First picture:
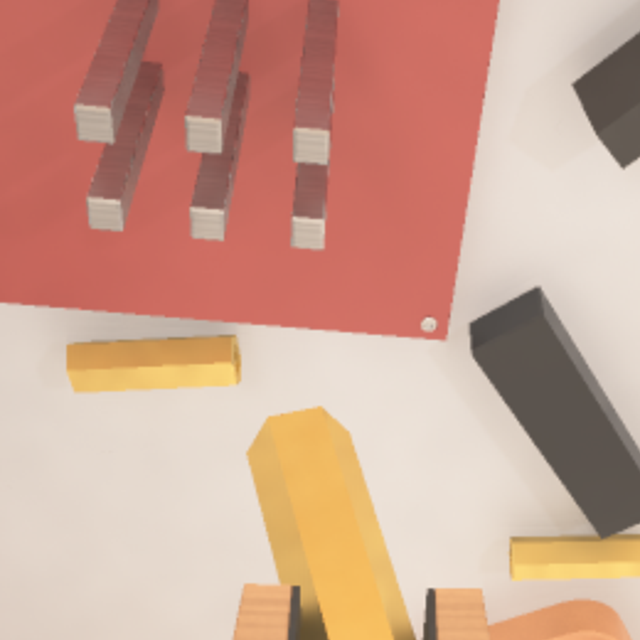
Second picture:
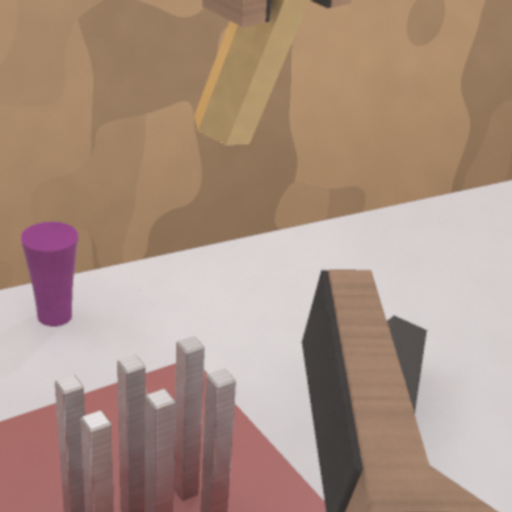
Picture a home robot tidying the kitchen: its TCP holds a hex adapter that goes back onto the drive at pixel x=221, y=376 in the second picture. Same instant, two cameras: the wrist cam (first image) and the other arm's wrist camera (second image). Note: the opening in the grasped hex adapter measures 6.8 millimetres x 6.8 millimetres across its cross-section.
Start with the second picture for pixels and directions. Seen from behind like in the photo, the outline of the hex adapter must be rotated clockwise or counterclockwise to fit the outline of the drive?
clockwise

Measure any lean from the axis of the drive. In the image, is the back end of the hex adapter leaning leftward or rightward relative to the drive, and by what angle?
Rightward, 18°

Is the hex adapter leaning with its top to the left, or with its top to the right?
Top to the right

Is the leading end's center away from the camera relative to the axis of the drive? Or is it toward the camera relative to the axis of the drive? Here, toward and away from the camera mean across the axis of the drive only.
away

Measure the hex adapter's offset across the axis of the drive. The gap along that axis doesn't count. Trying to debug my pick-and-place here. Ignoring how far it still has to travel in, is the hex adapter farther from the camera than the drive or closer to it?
Farther

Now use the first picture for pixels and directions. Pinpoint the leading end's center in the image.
(297, 440)

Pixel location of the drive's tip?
(307, 235)

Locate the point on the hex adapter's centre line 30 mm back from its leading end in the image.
(347, 612)

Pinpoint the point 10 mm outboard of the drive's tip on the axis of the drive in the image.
(305, 263)

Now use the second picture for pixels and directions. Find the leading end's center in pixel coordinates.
(221, 130)

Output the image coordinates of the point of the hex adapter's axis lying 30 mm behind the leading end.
(267, 14)

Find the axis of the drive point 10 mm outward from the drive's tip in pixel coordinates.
(222, 347)

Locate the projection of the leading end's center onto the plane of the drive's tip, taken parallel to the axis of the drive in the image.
(210, 358)

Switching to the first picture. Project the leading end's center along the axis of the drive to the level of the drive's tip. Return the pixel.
(317, 195)
